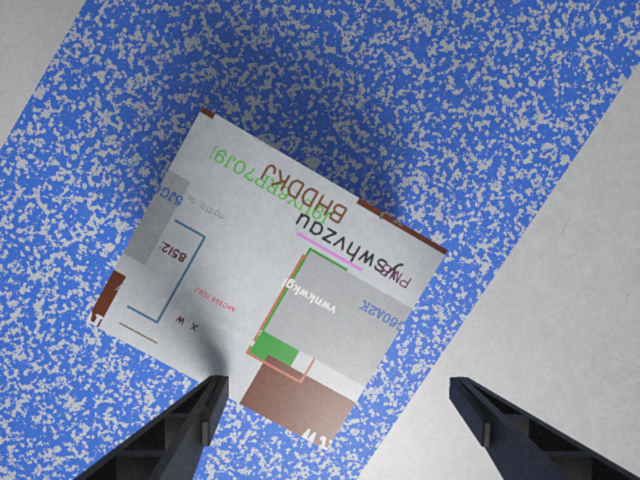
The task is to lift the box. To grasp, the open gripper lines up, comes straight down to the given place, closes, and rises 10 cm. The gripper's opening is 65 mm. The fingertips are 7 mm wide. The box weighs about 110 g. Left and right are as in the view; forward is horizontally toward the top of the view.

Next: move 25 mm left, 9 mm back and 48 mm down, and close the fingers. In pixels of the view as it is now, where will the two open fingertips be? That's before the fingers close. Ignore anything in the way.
(186, 360) and (351, 361)

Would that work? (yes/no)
no

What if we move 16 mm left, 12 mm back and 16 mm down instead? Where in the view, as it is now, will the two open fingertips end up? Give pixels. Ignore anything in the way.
(188, 401) and (385, 402)

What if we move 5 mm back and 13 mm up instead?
(221, 425) and (462, 426)
